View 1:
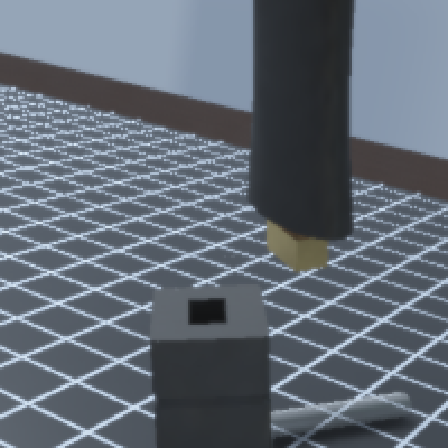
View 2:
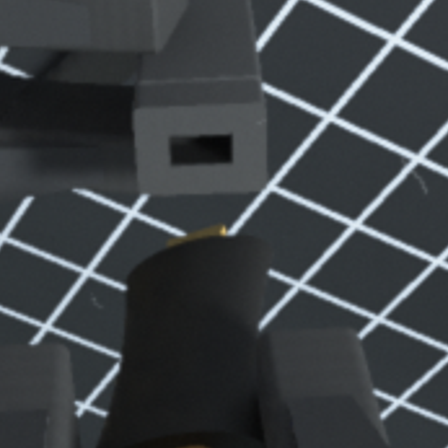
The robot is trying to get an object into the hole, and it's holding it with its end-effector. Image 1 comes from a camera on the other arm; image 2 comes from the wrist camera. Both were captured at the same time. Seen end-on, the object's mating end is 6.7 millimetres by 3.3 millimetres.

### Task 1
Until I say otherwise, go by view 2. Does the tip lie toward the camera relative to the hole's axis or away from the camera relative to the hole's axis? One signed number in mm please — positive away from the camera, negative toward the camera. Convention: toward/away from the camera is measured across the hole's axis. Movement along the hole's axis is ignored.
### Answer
+8.9
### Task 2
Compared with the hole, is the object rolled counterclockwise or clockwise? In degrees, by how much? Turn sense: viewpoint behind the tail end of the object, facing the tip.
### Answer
counterclockwise, 21°
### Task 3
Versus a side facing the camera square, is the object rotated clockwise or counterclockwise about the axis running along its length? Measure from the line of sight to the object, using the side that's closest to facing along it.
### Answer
counterclockwise
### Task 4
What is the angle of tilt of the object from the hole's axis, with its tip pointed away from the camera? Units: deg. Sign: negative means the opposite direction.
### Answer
-1
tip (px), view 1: [296, 258]
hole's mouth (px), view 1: [207, 310]
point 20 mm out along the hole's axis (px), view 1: [199, 115]
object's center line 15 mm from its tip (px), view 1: [299, 109]
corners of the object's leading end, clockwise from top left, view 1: [266, 249], [296, 243], [327, 267], [296, 273]
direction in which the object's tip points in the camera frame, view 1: [0.06, 0.91, 0.42]
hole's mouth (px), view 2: [200, 150]
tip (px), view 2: [200, 242]
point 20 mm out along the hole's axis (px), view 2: [204, 247]
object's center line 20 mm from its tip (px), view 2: [187, 357]
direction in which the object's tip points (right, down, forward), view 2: [0.18, -0.49, 0.85]
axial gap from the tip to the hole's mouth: 5.4 mm
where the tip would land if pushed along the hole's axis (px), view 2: [200, 217]
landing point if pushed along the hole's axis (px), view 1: [297, 308]
